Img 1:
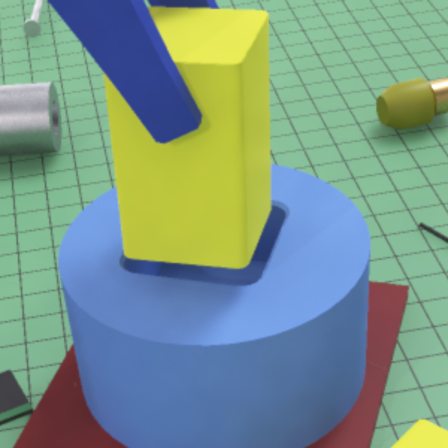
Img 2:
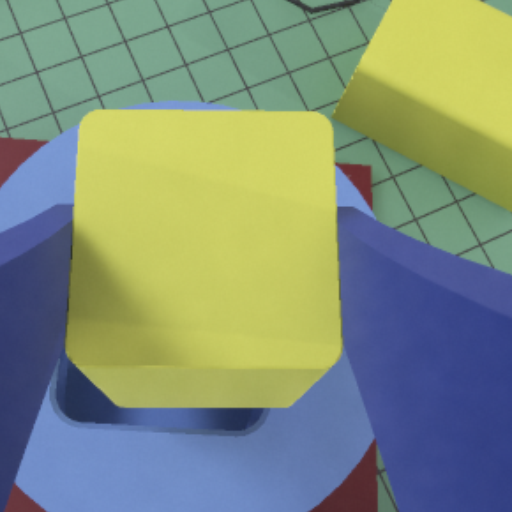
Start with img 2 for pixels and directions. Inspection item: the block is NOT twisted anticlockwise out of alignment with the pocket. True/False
False
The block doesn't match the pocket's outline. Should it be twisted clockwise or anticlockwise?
clockwise
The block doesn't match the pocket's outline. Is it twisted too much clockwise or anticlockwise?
anticlockwise
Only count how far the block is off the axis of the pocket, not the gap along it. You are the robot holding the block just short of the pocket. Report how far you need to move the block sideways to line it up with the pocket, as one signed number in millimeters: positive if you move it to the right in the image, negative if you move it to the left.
-7.9 mm
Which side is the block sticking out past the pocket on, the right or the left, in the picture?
right
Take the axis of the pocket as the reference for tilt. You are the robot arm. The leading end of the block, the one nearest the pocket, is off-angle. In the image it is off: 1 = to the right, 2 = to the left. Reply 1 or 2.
1
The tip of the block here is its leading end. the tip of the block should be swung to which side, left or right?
left
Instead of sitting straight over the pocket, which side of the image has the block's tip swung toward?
Right
